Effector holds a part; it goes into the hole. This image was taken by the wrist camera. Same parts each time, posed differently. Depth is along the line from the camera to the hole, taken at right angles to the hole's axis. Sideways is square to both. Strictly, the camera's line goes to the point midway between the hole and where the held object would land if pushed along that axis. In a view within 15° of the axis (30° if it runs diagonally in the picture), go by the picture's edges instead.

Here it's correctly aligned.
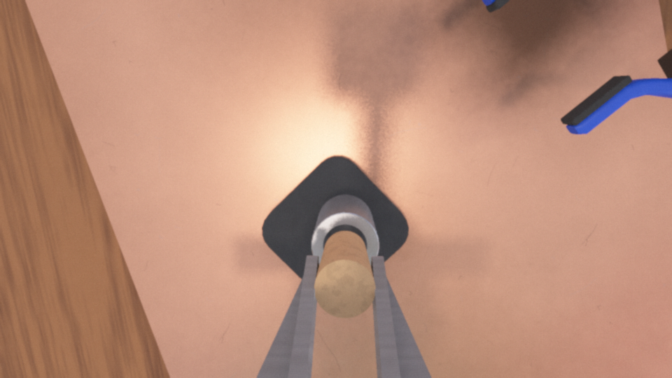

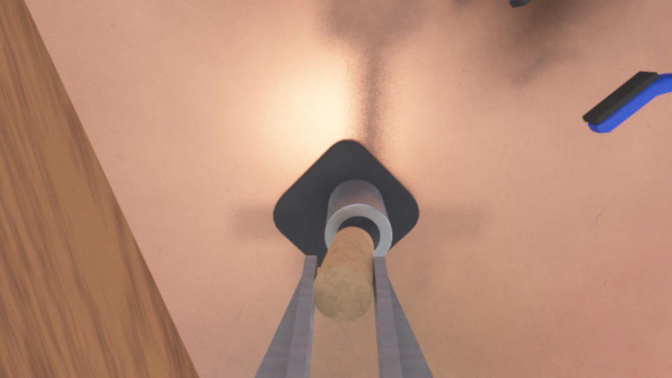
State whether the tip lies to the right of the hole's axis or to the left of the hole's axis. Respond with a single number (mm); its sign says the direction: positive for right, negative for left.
-2.5

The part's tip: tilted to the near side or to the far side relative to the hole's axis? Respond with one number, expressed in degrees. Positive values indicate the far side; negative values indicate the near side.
1

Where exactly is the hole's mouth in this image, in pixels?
(358, 236)

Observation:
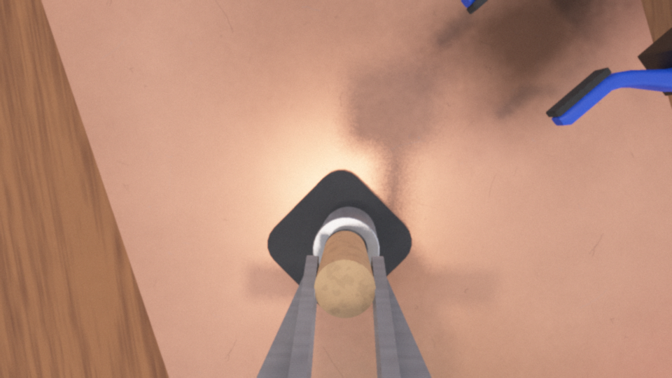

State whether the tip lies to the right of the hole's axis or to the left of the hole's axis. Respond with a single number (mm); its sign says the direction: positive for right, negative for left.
0.0

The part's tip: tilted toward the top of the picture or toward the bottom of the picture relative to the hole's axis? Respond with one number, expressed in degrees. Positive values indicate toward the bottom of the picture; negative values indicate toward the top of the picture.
-6

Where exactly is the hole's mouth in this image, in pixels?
(346, 250)

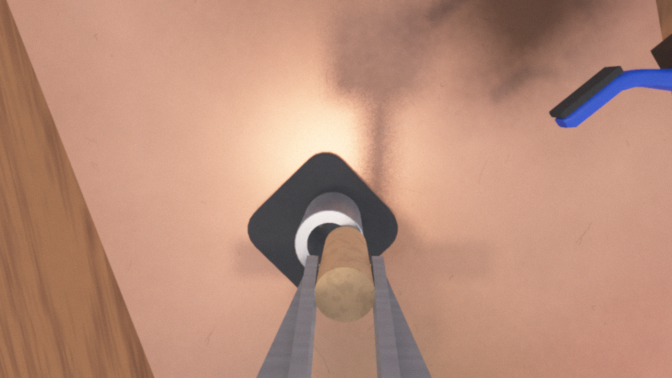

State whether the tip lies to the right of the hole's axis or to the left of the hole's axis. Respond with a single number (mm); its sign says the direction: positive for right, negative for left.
6.4

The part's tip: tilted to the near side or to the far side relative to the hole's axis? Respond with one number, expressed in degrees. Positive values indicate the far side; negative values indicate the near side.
-6

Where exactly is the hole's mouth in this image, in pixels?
(329, 244)

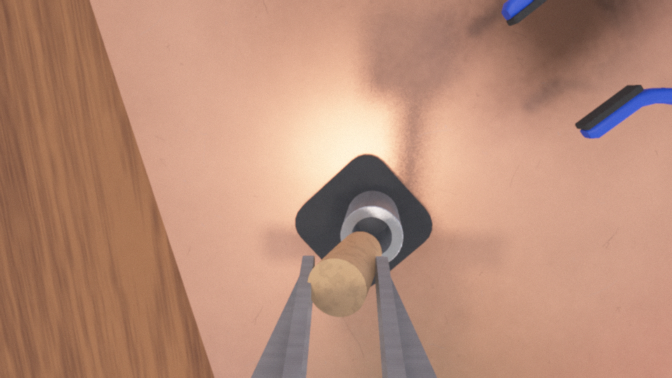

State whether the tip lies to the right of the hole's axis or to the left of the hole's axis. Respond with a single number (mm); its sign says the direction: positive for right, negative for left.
-3.9

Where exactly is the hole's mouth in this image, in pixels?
(371, 236)

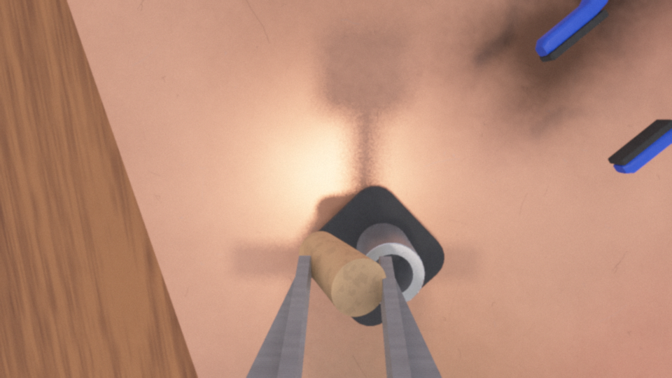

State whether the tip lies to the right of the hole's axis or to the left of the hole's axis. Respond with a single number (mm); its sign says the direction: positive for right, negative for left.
-28.9

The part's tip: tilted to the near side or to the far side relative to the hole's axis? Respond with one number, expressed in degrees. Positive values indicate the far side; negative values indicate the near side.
-5

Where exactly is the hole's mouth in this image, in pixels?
(391, 274)

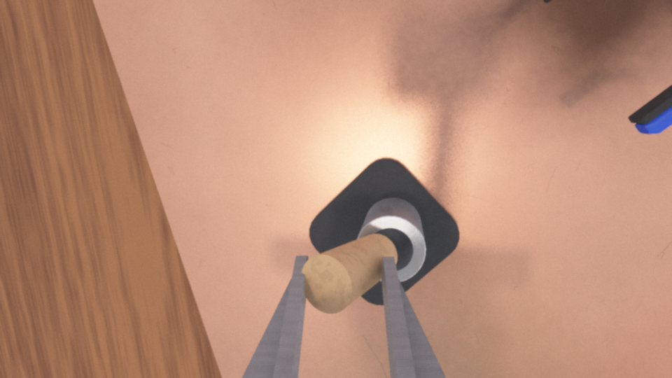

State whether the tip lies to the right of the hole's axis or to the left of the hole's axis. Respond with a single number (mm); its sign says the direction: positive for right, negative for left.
-4.6

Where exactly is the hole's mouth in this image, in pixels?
(390, 250)

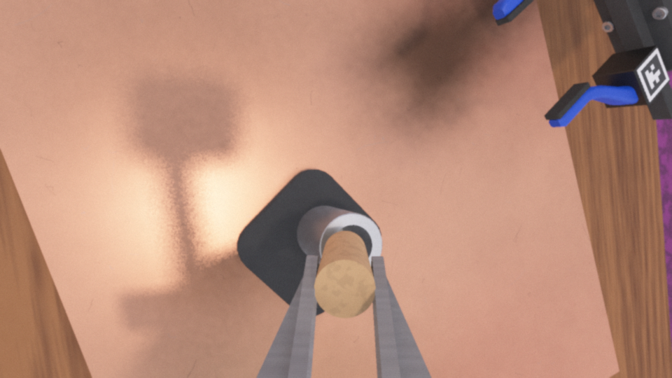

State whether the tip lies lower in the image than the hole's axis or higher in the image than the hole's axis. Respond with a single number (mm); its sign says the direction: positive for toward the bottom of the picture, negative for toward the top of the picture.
2.9

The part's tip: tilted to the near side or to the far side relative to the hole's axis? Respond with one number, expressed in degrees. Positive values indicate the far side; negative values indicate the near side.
14

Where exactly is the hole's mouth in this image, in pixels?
(352, 246)
